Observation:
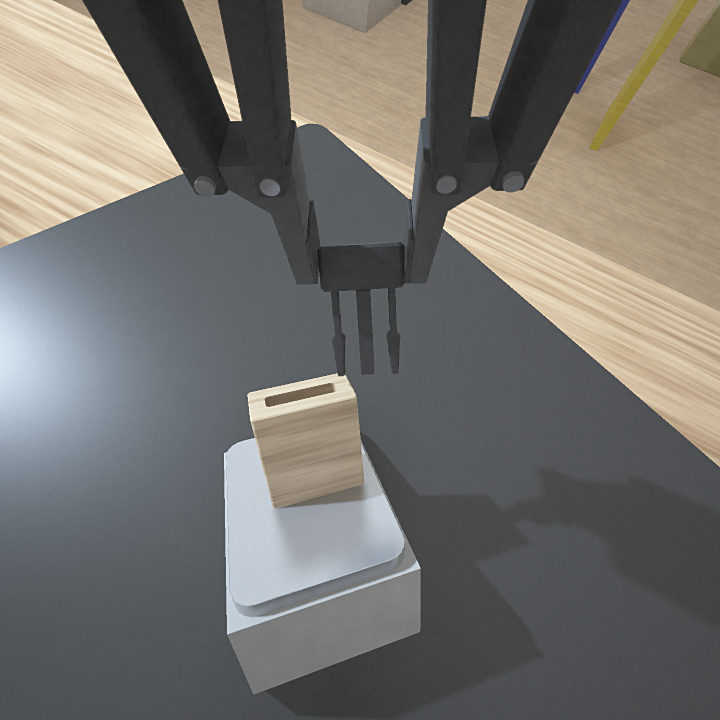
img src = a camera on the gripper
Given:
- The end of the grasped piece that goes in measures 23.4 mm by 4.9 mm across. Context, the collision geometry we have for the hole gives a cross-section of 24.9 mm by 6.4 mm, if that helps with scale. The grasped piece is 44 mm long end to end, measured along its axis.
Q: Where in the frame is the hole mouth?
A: [301, 394]
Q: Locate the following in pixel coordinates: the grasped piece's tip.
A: [368, 372]
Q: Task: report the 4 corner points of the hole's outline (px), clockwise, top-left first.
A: [264, 397], [333, 382], [337, 391], [266, 407]
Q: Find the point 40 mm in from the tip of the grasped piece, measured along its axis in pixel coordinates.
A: [361, 255]
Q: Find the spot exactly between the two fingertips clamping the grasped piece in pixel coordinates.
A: [361, 263]
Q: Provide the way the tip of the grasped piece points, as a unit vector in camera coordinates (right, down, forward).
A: [0.06, 0.95, 0.32]
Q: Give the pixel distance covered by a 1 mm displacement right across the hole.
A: 2.9
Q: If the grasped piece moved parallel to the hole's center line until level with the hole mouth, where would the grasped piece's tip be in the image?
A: [368, 382]
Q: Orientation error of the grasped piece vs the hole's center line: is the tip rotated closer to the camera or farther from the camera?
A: Closer
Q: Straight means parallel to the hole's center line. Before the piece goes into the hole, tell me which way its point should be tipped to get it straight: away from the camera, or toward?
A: Away
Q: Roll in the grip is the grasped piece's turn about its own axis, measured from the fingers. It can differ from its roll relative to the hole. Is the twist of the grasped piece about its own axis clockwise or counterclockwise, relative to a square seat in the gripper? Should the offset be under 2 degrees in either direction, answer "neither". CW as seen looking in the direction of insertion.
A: neither
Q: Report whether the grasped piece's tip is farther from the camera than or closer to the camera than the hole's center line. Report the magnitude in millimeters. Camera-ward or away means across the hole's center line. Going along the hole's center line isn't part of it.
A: Farther, 2 mm
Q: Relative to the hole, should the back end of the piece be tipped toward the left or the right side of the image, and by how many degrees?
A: Toward the left side, 2 degrees
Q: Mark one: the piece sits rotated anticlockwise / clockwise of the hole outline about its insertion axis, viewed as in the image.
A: clockwise
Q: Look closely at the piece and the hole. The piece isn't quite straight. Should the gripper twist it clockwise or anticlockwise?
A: anticlockwise
